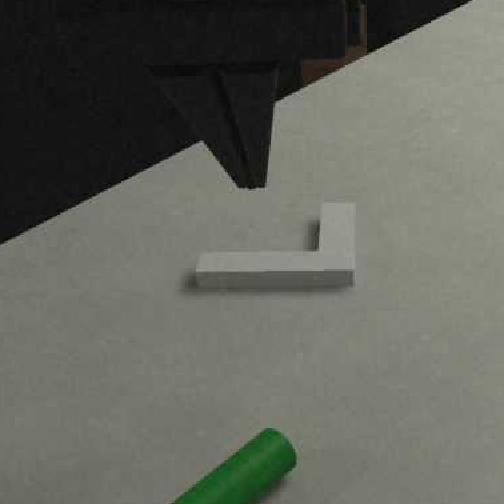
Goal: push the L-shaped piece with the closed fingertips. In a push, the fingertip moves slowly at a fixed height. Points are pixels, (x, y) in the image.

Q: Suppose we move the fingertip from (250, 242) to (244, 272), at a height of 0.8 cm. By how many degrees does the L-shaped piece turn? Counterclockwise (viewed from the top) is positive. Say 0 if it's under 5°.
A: 27
